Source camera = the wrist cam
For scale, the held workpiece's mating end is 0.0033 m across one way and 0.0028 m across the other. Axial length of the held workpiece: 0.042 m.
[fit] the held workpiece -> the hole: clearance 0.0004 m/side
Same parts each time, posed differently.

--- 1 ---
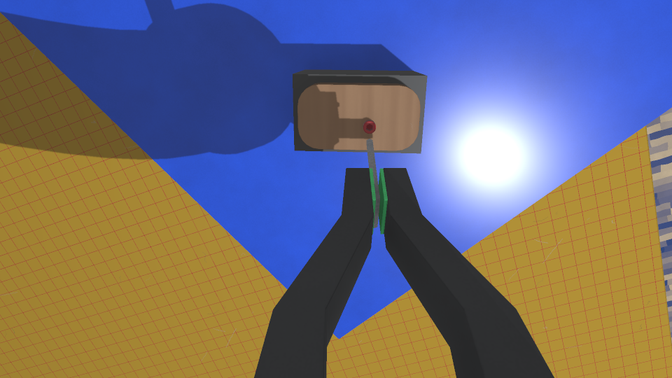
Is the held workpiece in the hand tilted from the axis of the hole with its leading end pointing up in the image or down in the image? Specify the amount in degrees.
up, 21.3°
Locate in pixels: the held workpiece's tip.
(369, 141)
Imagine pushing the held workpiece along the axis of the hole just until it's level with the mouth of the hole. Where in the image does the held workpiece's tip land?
(367, 127)
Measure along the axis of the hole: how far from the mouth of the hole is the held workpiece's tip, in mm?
Hard to tell when looking along the axis: roughly 24 to 47 mm. A side view would help.

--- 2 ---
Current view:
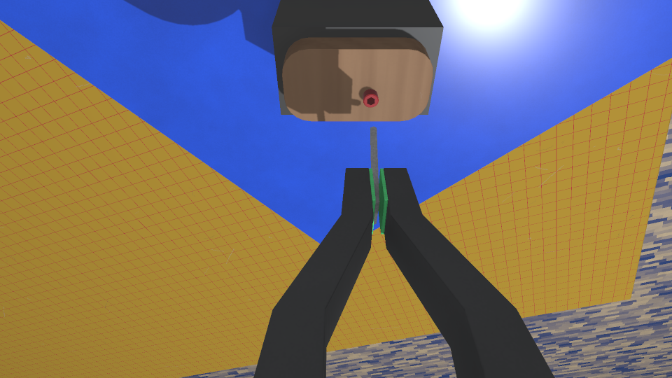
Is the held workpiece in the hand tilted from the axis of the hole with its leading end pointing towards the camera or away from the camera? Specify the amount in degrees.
towards, 10.6°
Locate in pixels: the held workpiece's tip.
(373, 128)
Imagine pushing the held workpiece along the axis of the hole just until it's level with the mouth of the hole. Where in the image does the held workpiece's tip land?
(371, 116)
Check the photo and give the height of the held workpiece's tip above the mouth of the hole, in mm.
10.5 mm

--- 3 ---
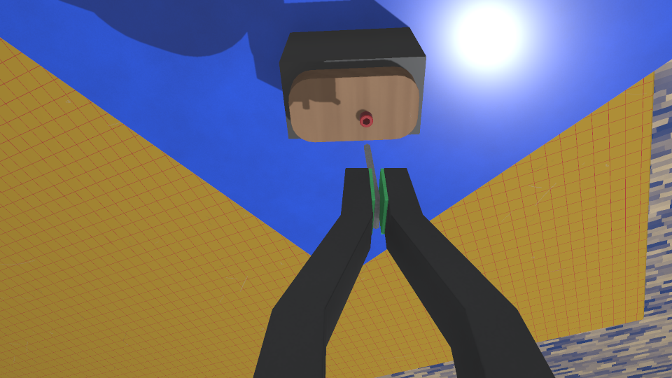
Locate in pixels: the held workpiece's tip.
(366, 146)
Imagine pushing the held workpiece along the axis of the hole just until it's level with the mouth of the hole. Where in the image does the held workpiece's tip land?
(363, 121)
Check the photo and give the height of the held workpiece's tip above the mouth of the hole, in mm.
26.5 mm

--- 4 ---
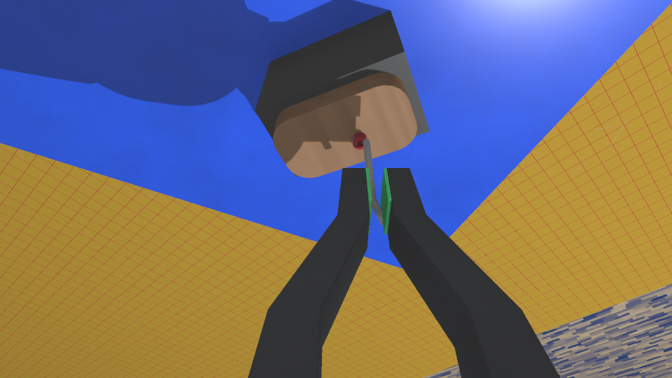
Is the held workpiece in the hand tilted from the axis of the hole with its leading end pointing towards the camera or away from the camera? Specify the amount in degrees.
0.0°
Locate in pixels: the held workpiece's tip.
(366, 141)
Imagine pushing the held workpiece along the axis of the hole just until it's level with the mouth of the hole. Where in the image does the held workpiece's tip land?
(366, 139)
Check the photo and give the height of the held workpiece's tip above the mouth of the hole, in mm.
1.8 mm
